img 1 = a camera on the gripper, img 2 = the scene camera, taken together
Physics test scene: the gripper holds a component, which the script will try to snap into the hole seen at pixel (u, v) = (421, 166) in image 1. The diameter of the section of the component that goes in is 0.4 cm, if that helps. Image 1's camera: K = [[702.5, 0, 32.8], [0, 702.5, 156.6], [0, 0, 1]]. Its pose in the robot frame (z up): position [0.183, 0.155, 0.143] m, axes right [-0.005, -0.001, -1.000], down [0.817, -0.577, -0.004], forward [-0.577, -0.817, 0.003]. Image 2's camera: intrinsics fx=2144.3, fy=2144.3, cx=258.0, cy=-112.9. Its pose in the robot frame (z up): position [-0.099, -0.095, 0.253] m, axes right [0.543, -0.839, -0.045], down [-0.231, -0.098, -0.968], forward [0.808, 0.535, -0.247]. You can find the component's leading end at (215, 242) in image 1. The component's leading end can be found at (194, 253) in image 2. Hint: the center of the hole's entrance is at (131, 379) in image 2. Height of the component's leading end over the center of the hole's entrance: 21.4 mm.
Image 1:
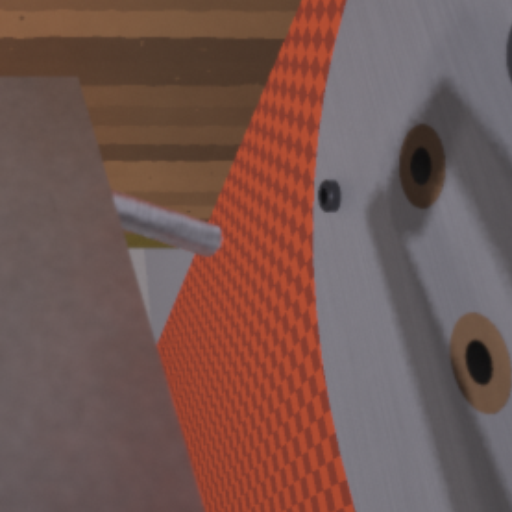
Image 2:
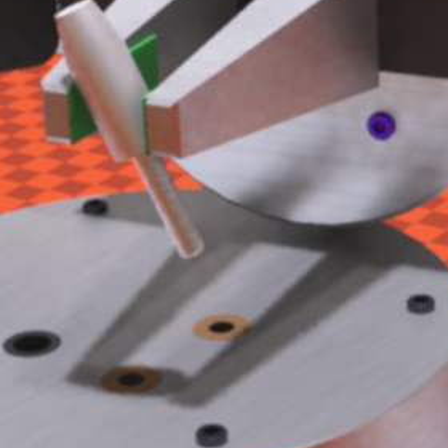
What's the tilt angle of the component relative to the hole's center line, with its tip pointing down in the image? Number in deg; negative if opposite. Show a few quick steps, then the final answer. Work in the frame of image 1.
Tip at (215, 242)
10 mm back along its center line: (142, 217)
If it were straight, that would be at (132, 242)
The difference has a component of 25.4 px up in the image
At about 8.49 px/mm, that's 25.4 / 8.49 = 3.0 mm
Its rear end leans asin(3.0 / 10) = 17° that way, so its tip points down in the image
Answer: +17
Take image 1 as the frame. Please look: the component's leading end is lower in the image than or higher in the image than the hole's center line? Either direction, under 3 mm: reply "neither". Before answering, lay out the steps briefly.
Tip at (215, 242), hole at (421, 166)
Gap along the axis ≈ 21.4 mm
Pushed straight in, it lands at (393, 243)
Its miss has a component of 77.1 px down in the image
Scale that way ≈ 8.66 px/mm
Offset = 77.1 / 8.66 = 8.9 mm
Answer: lower
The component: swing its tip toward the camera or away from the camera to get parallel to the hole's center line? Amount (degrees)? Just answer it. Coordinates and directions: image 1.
17° toward
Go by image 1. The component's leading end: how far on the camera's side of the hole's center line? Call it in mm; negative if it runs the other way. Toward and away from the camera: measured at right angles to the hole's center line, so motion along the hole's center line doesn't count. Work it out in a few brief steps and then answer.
Image 1: tip at (215, 242), hole at (421, 166)
Image 2: tip at (194, 253), hole at (131, 379)
Let g be the gap along the axis, d the offset away from image 1's camera, and s the offset downward in image 1
s ≈ 8.9 mm
In image 1 it looks 21.7 mm out along the axis: 0.88 g + 0.48 d - 0.03 s = 21.7
In image 2 it looks 17.7 mm out along the axis: 0.89 g - 0.42 d + 0.16 s = 17.7
Solving: g = 21.4 mm, d = 6.6 mm
Answer: -6.6
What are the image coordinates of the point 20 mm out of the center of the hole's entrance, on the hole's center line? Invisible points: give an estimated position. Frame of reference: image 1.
(241, 165)
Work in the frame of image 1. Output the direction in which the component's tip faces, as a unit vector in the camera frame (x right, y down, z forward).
[0.91, 0.32, 0.25]
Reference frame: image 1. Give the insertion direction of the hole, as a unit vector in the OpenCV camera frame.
[1.00, 0.00, 0.00]
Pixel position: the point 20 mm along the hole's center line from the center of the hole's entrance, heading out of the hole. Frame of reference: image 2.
(123, 259)
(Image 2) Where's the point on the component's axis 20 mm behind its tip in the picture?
(136, 135)
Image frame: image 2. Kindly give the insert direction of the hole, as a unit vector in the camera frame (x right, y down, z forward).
[0.04, 0.97, 0.25]
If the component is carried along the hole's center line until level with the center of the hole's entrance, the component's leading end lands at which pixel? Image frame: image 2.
(201, 383)
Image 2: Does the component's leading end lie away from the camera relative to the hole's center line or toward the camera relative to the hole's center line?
toward
